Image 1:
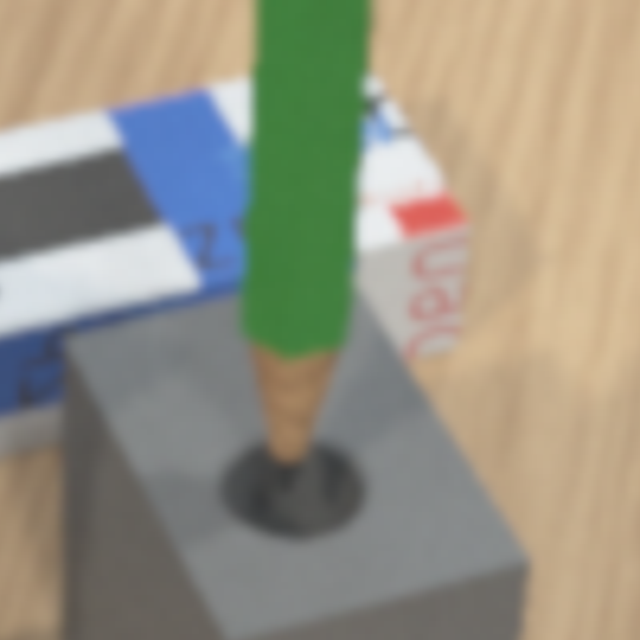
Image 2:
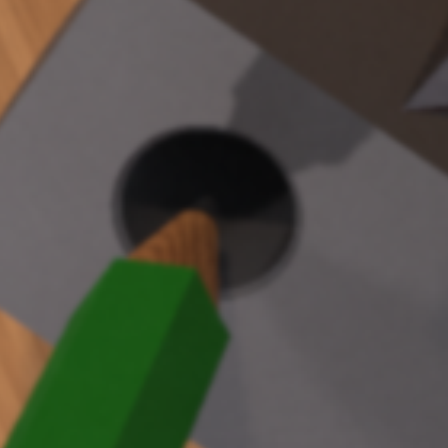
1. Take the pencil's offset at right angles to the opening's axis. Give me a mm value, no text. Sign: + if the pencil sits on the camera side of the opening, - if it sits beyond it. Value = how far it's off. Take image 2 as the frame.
0.8
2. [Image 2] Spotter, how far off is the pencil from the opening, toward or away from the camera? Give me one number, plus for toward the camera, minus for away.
+0.8 mm
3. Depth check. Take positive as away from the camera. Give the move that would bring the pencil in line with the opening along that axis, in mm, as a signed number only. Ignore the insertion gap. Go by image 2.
+0.8
